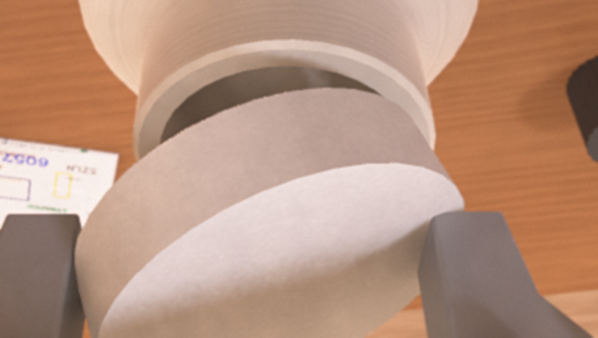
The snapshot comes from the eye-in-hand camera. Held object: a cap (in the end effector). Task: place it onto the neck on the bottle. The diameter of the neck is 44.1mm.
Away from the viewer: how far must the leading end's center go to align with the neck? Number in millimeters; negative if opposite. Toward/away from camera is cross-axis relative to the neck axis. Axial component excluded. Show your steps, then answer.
Leading end at (256,216), neck at (283,154)
Gap along the axis ≈ 11.4 mm
Pushed straight on, it lands at (255,150)
Its miss has a component of 3.7 px toward the viewer
Scale that way ≈ 4.44 px/mm
Offset = 3.7 / 4.44 = 0.8 mm
Final answer: 0.8
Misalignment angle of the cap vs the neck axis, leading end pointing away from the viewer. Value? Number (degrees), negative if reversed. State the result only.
-4
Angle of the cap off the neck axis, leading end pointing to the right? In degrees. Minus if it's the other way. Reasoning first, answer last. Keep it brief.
Leading end at (256,216)
10 mm back along its center line: (283,278)
If it were straight, that would be at (256,281)
The difference has a component of 27.6 px to the right
At about 7.82 px/mm, that's 27.6 / 7.82 = 3.5 mm
Its rear end leans asin(3.5 / 10) = 20° that way, so its leading end points to the left
Final answer: -20
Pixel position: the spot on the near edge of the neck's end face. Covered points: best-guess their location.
(283,49)
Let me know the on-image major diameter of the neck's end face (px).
291
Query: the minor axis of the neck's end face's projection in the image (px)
188
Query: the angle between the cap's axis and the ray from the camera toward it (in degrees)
60
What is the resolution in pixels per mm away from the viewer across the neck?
4.4
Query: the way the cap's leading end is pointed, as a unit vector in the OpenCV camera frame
[-0.36, -0.66, 0.66]
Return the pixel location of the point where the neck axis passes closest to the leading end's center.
(286,219)
